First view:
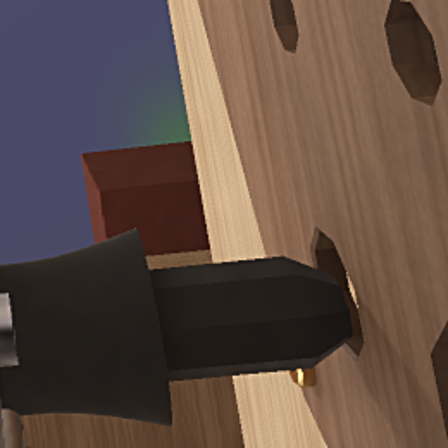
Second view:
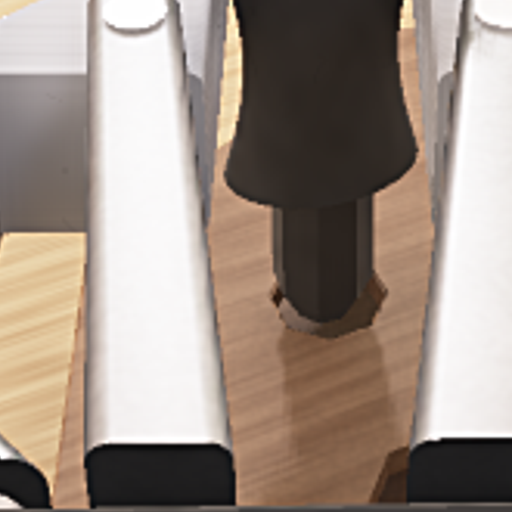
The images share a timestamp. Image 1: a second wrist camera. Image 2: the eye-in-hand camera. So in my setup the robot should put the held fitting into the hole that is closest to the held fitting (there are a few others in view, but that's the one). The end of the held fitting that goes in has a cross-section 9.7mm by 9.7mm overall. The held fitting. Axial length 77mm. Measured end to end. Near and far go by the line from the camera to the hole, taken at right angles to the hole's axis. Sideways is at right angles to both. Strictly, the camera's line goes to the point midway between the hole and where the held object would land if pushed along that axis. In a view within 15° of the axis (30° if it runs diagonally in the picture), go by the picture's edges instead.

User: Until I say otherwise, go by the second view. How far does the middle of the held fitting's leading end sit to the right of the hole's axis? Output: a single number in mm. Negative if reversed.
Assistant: -0.6
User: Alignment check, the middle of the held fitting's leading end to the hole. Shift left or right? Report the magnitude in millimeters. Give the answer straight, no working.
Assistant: Right, 0.6 mm
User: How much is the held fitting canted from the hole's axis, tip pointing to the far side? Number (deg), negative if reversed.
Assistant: 0
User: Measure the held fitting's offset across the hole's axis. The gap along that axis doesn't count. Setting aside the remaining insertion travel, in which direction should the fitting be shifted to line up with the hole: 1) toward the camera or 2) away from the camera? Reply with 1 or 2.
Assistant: 2
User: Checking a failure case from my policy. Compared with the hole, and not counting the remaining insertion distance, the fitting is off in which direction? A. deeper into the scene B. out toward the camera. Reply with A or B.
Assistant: B
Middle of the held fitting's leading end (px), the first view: (339, 306)
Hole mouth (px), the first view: (335, 292)
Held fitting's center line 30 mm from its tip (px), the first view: (54, 334)
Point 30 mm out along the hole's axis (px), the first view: (54, 319)
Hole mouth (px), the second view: (328, 293)
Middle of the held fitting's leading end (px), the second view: (323, 302)
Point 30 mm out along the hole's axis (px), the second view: (328, 70)
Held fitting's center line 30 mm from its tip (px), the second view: (321, 76)
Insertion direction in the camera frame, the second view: [-0.02, 0.85, 0.52]
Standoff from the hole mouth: 0.2 mm
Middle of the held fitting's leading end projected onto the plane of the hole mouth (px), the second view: (323, 303)
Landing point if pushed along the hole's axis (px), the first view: (341, 306)
